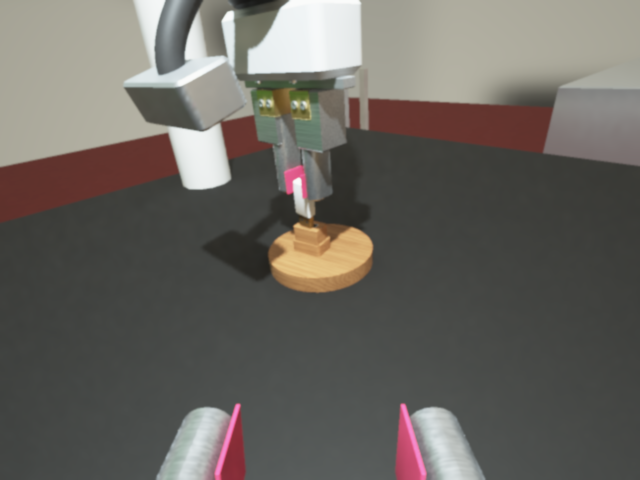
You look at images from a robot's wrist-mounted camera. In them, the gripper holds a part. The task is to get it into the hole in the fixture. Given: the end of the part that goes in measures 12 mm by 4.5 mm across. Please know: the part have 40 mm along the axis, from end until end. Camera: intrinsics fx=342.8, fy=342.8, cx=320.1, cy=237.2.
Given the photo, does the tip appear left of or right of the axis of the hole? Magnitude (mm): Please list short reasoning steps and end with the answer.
Tip at [306, 225], hole at [309, 224]
Gap along the axis ≈ 1.2 mm
Pushed straight in, it lands at [306, 226]
Its miss has a component of 3.2 px left
Scale that way ≈ 1.21 px/mm
Offset = 3.2 / 1.21 = 2.6 mm
=> 2.6 mm left
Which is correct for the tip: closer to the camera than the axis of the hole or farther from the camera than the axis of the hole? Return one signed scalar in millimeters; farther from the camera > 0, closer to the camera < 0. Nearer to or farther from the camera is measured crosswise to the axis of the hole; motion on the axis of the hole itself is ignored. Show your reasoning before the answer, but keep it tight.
Tip at [306, 225], hole at [309, 224]
Gap along the axis ≈ 1.2 mm
Pushed straight in, it lands at [306, 226]
Its miss has a component of 1.5 px closer to the camera
Scale that way ≈ 0.54 px/mm
Offset = 1.5 / 0.54 = 2.8 mm
=> -2.8
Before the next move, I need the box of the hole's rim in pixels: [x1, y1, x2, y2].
[302, 222, 317, 227]
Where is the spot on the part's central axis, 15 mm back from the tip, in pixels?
[305, 210]
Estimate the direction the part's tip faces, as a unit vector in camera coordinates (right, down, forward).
[0.05, 0.77, 0.63]
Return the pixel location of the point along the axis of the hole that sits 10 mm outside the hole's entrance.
[308, 213]
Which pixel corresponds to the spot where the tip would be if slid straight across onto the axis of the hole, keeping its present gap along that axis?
[309, 223]
